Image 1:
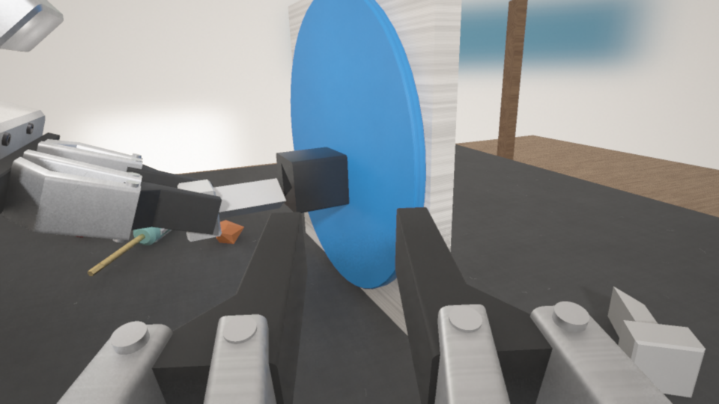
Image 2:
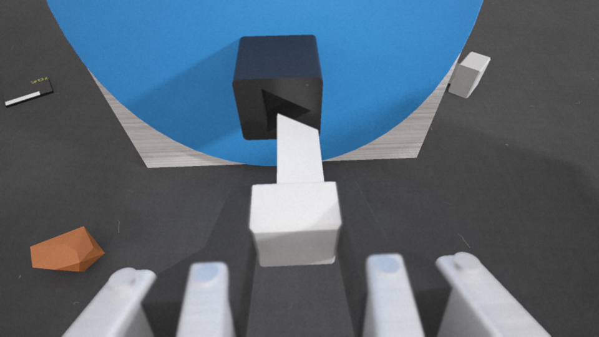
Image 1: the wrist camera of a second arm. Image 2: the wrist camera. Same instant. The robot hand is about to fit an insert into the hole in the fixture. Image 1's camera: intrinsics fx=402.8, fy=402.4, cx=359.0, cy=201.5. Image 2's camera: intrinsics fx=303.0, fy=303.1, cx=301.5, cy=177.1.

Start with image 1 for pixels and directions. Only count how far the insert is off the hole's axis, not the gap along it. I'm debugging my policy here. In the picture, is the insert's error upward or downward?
Downward
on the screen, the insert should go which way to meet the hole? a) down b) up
b
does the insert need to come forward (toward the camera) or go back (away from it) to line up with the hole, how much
back, 2 mm
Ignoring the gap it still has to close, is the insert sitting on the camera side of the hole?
Yes
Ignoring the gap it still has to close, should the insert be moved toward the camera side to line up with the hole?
No
